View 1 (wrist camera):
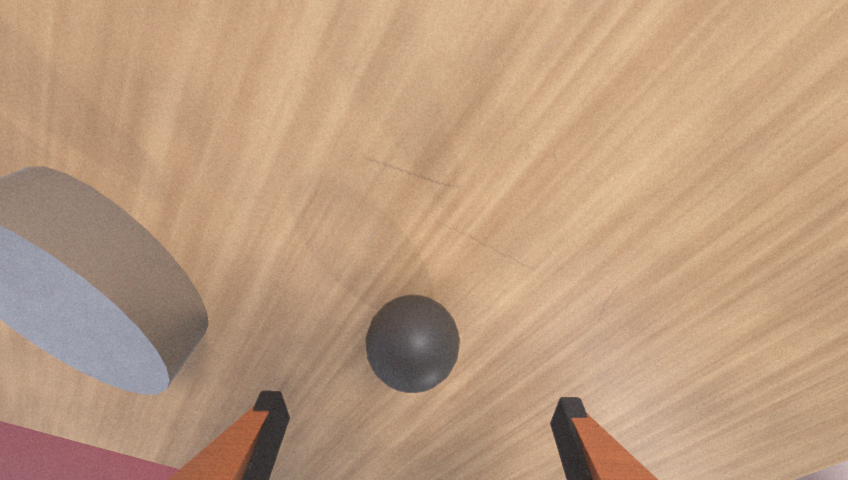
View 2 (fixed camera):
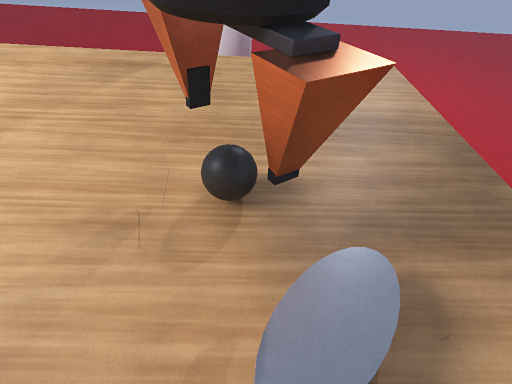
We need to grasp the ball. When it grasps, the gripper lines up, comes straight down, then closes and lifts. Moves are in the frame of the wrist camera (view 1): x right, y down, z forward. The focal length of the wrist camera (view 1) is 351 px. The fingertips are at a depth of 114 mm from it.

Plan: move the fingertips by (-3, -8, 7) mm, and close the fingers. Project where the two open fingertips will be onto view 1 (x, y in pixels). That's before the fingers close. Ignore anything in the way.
(286, 372) and (537, 377)

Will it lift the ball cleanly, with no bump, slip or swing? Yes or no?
No

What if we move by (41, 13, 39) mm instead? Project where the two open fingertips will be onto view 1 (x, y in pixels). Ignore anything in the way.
(414, 391) and (613, 395)

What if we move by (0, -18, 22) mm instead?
(308, 332) and (532, 336)

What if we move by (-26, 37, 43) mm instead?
(266, 441) and (460, 445)
